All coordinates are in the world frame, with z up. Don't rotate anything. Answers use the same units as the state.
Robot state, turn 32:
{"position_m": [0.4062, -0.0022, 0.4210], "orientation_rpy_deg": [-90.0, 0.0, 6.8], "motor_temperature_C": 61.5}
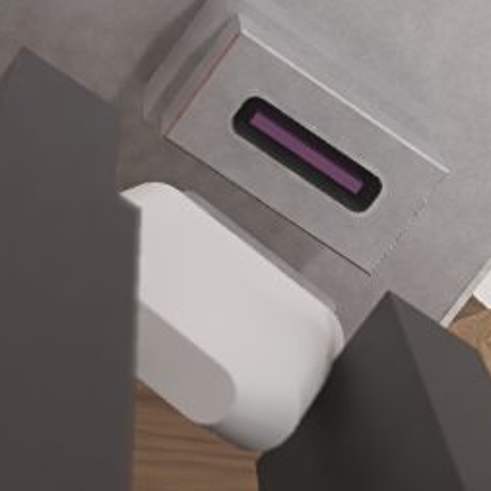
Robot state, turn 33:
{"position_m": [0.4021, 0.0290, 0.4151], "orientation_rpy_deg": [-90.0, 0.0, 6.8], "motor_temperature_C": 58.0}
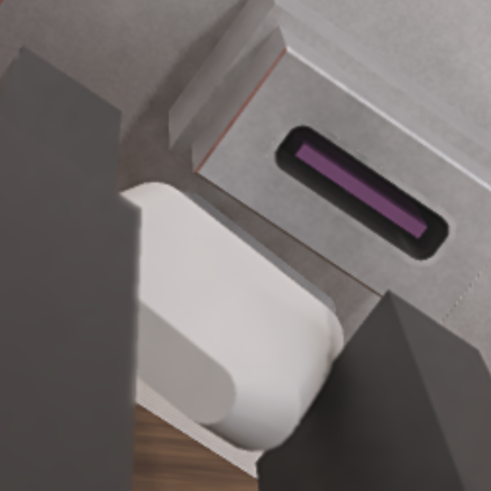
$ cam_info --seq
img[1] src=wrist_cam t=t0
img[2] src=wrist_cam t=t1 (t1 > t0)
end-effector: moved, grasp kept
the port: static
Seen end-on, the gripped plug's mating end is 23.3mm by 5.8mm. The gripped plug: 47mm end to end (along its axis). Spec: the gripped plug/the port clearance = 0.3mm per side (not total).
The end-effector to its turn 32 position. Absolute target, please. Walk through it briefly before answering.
Now at [0.4021, 0.0290, 0.4151]
Move by [0.0041, -0.0312, 0.0059]
x: 0.4021 + 0.0041 = 0.4062
y: 0.0290 - 0.0312 = -0.0022
z: 0.4151 + 0.0059 = 0.4210
Answer: [0.4062, -0.0022, 0.4210]
